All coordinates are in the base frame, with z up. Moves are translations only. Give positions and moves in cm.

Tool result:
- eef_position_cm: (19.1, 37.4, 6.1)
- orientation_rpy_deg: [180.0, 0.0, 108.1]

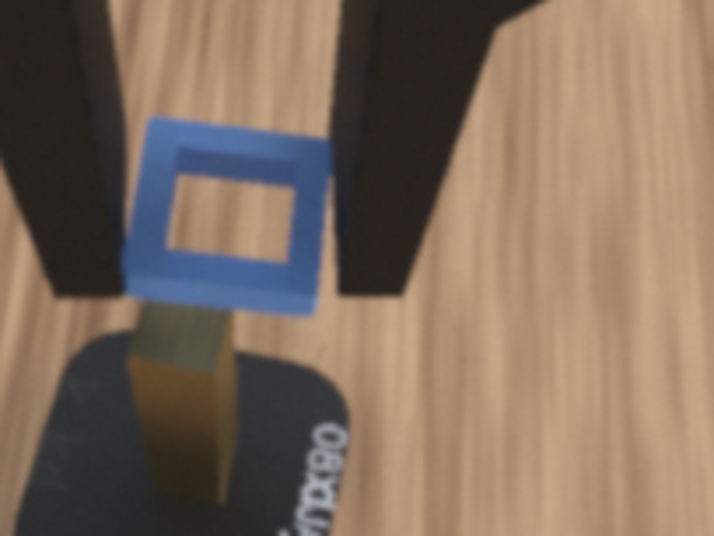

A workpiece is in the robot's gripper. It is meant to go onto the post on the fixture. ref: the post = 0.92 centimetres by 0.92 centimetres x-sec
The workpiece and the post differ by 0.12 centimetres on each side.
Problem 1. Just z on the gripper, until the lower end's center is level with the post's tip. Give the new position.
(19.1, 37.4, 5.0)
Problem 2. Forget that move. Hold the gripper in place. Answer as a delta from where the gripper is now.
(0.0, 0.0, 0.0)
